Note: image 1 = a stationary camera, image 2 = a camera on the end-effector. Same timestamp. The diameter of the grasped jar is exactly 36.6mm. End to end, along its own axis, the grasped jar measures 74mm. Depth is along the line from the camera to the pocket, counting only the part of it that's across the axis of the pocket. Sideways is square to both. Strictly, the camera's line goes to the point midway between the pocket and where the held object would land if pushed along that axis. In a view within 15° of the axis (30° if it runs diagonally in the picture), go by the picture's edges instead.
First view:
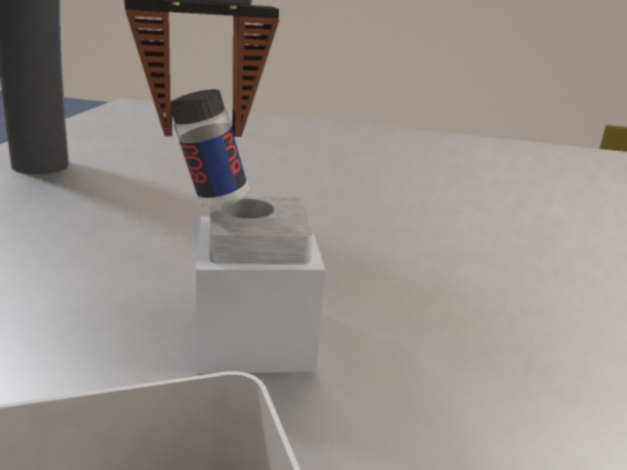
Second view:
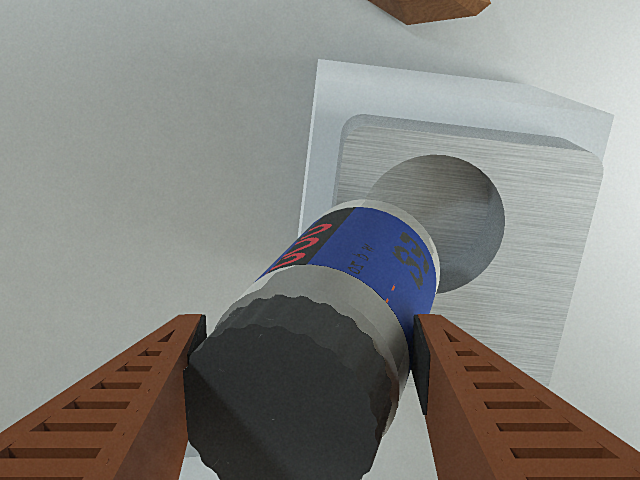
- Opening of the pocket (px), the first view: (247, 208)
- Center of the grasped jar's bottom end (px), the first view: (225, 197)
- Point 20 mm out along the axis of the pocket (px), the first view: (248, 182)
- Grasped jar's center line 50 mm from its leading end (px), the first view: (204, 131)
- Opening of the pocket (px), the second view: (431, 226)
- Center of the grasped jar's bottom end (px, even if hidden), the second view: (370, 265)
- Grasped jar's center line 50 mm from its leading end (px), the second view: (315, 353)
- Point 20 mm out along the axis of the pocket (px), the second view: (444, 251)
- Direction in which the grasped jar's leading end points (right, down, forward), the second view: [0.29, -0.32, 0.91]
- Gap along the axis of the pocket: 11 mm
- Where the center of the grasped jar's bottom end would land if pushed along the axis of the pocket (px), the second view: (367, 250)
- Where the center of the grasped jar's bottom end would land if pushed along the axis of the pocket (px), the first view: (224, 212)
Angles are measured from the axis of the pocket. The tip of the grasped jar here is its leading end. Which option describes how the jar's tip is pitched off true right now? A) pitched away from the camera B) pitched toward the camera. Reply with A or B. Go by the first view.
A
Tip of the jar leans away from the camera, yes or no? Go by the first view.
Yes
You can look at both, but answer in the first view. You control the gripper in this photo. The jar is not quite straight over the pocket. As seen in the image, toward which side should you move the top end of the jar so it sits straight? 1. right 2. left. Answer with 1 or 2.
1
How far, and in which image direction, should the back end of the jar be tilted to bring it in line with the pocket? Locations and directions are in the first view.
16.4° to the right
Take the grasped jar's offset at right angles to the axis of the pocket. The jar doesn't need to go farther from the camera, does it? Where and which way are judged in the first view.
Yes, it does.
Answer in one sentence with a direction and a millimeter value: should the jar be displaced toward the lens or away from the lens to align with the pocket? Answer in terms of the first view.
It should be displaced 9 mm away from the lens.
